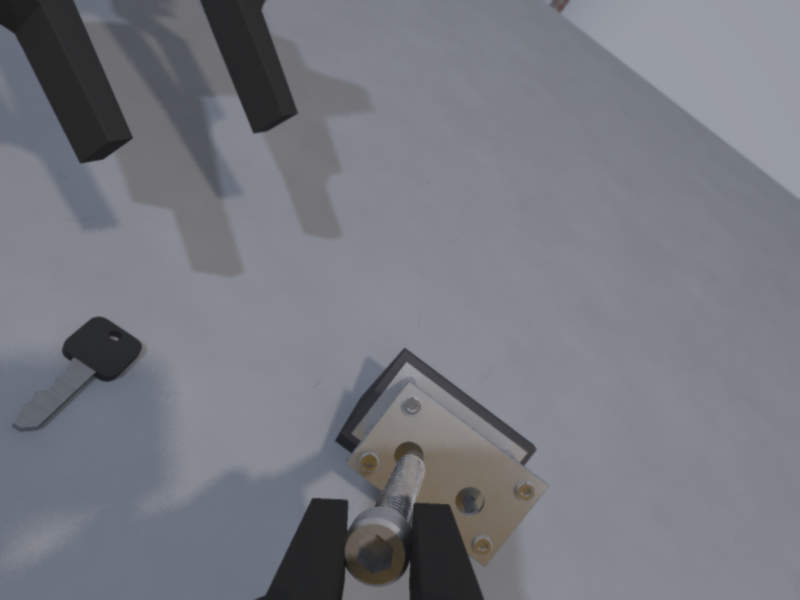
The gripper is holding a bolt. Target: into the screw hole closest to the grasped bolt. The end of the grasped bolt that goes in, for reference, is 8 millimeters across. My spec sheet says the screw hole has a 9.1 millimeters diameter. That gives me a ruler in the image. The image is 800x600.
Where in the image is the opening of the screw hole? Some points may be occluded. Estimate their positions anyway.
[408, 456]

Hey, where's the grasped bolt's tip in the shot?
[410, 469]

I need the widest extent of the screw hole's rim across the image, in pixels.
30

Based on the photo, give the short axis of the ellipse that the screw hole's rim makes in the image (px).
29

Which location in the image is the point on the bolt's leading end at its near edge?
[409, 454]

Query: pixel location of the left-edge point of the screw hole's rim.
[394, 457]

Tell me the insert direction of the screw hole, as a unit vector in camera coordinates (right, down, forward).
[-0.01, -0.07, 1.00]

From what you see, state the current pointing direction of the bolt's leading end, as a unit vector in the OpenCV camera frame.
[0.13, -0.02, 0.99]

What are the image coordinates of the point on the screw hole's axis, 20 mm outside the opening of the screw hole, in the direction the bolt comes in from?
[410, 478]

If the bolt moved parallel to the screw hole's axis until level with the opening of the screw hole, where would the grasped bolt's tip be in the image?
[408, 435]

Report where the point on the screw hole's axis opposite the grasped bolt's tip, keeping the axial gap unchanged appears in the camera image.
[411, 493]

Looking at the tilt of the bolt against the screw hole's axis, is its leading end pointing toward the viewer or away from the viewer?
away

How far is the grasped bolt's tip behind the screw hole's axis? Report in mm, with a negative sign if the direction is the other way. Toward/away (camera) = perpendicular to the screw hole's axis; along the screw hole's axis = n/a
-7

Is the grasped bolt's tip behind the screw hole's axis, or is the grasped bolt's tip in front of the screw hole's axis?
in front

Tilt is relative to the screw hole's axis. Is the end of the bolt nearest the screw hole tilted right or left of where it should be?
right

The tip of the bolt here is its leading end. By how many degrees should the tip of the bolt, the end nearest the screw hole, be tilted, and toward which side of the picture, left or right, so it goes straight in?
7.8° to the left
